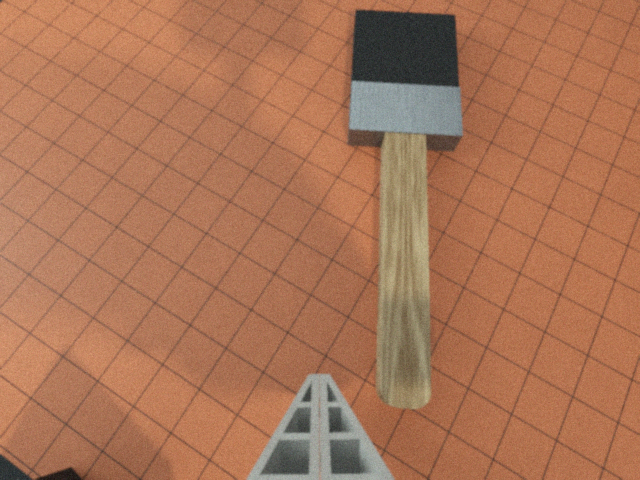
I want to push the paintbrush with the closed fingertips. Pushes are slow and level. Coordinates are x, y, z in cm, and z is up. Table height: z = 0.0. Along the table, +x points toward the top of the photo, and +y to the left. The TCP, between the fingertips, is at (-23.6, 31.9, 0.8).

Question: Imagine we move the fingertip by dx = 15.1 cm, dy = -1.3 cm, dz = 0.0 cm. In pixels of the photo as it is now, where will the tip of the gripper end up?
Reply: (347, 60)

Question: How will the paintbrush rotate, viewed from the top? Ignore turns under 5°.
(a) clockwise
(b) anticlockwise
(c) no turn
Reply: c
